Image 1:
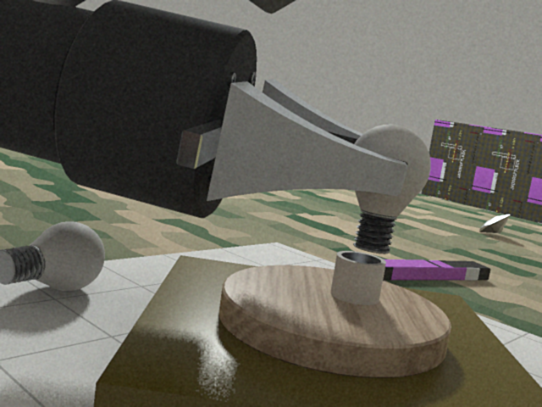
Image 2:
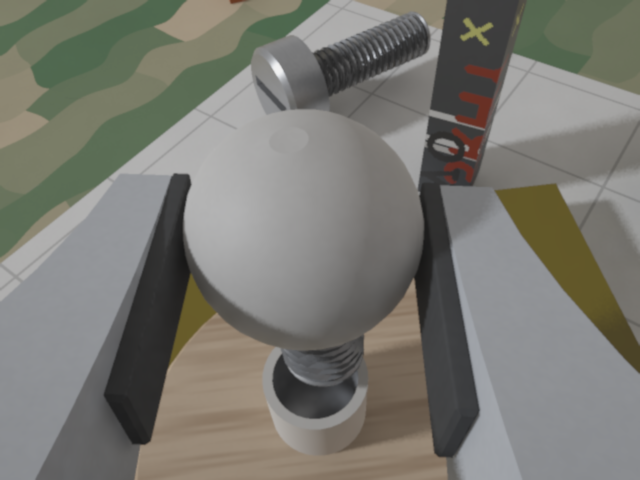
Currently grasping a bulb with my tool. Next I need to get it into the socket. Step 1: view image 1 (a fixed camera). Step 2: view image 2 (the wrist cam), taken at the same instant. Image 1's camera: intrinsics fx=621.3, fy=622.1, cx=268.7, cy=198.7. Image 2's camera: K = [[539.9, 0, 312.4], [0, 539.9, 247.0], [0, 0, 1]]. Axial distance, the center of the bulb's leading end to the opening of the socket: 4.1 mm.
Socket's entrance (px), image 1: (361, 257)
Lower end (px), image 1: (371, 249)
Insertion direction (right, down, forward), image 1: [-0.14, 0.98, 0.16]
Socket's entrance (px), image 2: (315, 376)
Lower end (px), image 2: (324, 350)
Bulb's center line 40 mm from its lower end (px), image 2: (295, 180)
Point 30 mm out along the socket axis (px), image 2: (304, 282)
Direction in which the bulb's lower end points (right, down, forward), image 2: [0.10, 0.62, 0.78]
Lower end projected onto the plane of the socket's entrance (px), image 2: (324, 360)
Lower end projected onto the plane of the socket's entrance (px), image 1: (369, 260)
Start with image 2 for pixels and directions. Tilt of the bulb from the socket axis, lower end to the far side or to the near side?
Near side
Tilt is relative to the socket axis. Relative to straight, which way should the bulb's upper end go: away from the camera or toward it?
Its upper end should go toward the camera.
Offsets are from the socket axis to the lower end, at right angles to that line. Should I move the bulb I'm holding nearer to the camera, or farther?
I should move it nearer.
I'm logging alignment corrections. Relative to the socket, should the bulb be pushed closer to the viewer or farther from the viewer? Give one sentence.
It should be pushed closer to the viewer.
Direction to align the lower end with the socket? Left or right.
Left
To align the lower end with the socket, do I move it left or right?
Left
